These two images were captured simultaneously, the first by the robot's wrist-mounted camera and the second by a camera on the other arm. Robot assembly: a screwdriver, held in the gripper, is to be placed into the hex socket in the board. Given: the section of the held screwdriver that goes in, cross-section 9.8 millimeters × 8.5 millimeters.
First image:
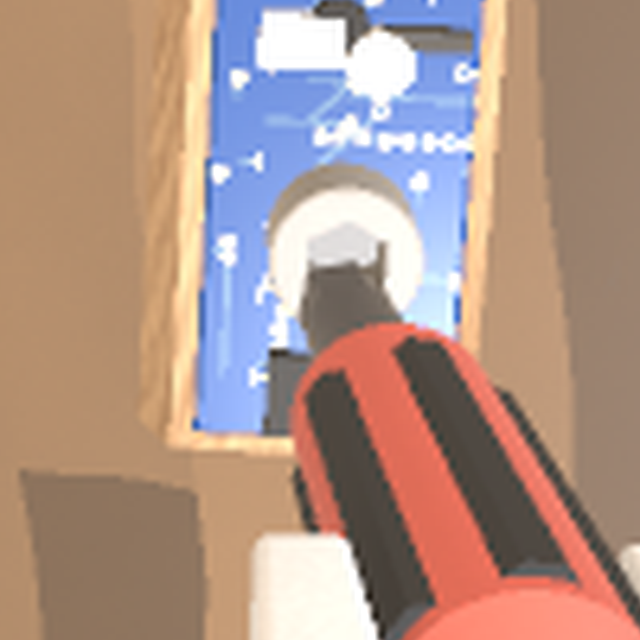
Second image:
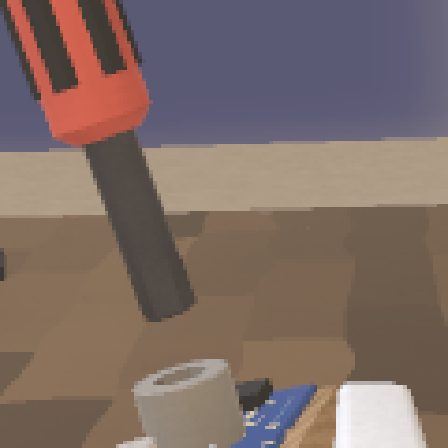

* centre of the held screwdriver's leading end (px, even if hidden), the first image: (340, 300)
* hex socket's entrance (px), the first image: (346, 263)
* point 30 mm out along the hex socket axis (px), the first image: (362, 348)
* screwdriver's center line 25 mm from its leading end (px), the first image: (374, 377)
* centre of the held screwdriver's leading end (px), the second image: (171, 313)
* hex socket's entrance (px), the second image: (180, 375)
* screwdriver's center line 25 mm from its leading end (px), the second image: (124, 181)
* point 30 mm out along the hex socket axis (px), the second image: (135, 213)
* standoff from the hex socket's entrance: 11.0 mm
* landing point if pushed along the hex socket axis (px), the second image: (187, 372)
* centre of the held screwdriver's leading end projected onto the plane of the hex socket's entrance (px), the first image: (336, 272)
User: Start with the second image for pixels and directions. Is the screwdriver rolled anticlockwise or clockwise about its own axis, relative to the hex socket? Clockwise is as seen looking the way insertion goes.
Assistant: clockwise
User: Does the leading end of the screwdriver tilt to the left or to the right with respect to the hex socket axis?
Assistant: right
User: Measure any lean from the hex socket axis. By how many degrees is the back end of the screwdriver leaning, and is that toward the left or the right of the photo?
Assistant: 4°, toward the left.
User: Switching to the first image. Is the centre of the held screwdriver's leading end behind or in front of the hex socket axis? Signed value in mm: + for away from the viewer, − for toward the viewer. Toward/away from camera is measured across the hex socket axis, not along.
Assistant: 0.8
